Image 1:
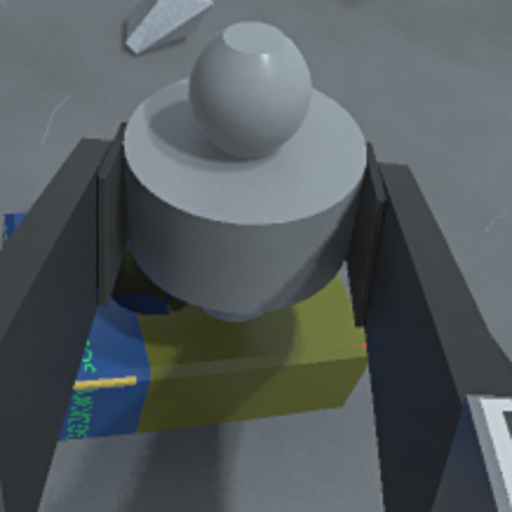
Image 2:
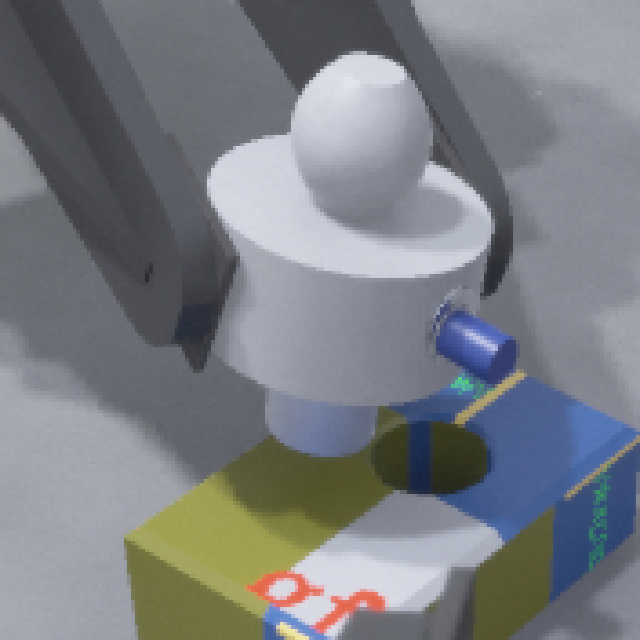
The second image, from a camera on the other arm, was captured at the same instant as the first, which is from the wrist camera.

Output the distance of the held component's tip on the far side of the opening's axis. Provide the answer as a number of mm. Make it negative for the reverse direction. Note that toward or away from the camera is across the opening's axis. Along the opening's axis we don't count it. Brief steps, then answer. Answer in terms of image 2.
Image 2: leading end at (319, 426), opening at (430, 453)
Image 1: leading end at (233, 290), opening at (149, 276)
Let g be the gap along the axis, d the offset away from image 2's camera, and s the offset to the right in image 2
s ≈ -14.7 mm
In image 2 it looks 3.3 mm out along the axis: 0.79 g + 0.61 d + 0.02 s = 3.3
In image 1 it looks 1.1 mm out along the axis: 0.66 g - 0.68 d + 0.33 s = 1.1
Solving: g = 6.5 mm, d = -2.5 mm
=> -2.5

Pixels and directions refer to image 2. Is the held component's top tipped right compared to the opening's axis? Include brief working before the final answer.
Leading end at (319, 426)
30 mm back along its center line: (349, 220)
If it were straight, that would be at (309, 226)
The difference has a component of 39.7 px right
At about 8.22 px/mm, that's 39.7 / 8.22 = 4.8 mm
Its top leans asin(4.8 / 30) = 9° that way, so its leading end points left
=> Yes

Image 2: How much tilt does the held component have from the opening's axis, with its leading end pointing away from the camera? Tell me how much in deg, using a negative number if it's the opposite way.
-4
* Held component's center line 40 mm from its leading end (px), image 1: (249, 96)
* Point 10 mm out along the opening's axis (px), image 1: (159, 238)
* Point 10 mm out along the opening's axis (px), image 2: (430, 392)
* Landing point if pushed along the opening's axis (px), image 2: (321, 465)
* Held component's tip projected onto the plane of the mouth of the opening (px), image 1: (224, 313)
